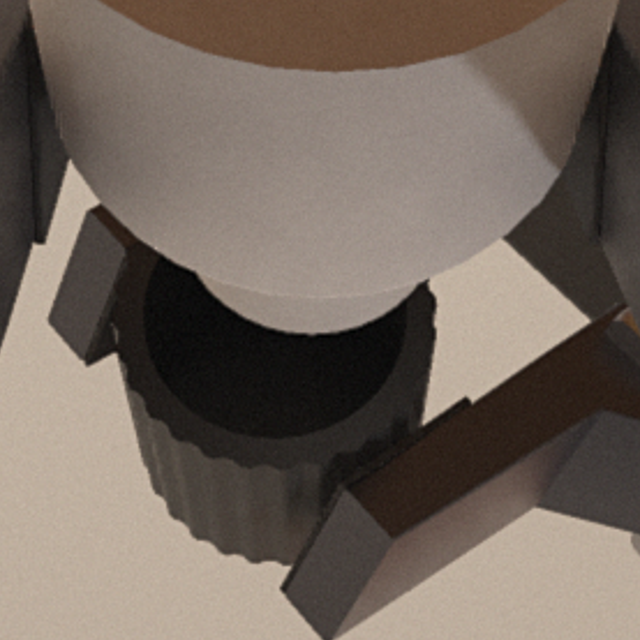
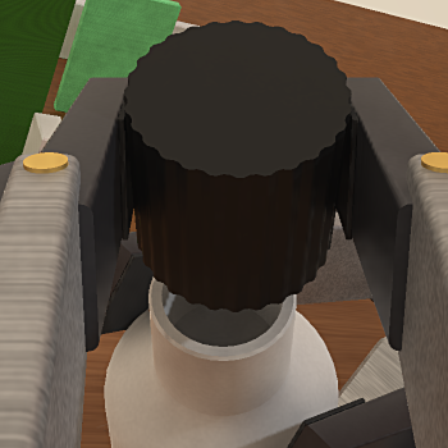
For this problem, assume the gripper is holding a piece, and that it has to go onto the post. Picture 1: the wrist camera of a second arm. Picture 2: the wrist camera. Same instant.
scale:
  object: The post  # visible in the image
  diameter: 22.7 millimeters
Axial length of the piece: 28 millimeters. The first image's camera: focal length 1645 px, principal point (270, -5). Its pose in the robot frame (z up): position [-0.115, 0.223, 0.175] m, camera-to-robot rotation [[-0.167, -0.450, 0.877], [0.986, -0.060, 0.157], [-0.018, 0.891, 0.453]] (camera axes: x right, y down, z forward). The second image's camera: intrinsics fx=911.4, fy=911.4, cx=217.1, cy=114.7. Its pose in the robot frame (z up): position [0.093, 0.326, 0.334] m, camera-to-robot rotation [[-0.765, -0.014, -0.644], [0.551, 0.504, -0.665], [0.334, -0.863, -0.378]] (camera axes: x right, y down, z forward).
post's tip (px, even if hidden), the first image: (309, 214)
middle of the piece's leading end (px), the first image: (274, 310)
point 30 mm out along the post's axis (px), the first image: (304, 354)
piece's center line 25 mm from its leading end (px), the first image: (278, 411)
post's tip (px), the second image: (222, 293)
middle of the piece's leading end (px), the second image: (233, 228)
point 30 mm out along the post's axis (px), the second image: (224, 157)
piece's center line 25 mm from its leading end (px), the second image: (237, 110)
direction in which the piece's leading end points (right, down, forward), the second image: [0.00, 0.71, 0.70]
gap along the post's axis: 8.7 mm
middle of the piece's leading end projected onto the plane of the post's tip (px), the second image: (233, 264)
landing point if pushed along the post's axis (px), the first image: (274, 266)
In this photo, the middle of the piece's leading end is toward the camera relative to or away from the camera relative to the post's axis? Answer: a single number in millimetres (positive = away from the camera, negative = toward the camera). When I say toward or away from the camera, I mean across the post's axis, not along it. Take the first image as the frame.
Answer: -5.1
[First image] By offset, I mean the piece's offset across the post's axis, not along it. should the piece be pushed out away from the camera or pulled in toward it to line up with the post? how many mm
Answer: pushed out away from the camera, 5.1 mm
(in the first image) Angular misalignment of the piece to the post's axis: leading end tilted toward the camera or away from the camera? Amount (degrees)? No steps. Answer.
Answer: toward, 1°
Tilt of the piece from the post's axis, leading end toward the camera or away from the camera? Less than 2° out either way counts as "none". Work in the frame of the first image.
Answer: none
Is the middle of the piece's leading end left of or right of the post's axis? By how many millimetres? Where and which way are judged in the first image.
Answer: left, 2.9 mm
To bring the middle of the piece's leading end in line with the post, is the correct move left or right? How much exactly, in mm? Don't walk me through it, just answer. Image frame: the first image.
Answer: right, 2.9 mm
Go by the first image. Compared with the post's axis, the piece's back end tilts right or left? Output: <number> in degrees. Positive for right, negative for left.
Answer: +1
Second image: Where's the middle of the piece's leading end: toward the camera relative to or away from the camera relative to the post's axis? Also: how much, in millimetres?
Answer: away, 5.6 mm
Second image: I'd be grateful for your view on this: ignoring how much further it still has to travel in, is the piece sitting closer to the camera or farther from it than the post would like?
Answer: farther
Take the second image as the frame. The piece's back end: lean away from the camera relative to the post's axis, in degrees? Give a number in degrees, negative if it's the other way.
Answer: -1
